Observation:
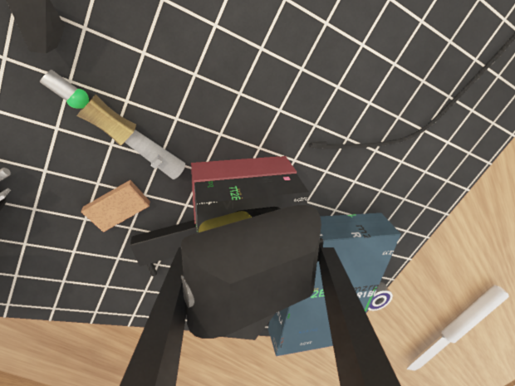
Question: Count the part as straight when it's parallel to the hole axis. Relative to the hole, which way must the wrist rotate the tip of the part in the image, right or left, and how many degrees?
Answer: Right, 15.6 degrees
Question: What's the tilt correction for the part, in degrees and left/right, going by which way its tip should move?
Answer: 15.6° right
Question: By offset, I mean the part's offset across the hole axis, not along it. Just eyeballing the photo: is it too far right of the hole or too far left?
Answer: It's too far left.
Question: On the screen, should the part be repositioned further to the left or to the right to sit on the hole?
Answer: It should be repositioned further to the right.
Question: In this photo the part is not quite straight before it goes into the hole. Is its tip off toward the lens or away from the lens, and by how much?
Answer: Away from the lens, 2.9°
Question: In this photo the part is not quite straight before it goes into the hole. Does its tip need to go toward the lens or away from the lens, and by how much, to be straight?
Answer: Toward the lens, 2.9°
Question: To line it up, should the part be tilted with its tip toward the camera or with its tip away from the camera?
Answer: Tilt it 2.9° with its tip toward the camera.
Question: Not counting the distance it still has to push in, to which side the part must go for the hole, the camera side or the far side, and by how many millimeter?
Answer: To the far side, 6 mm.
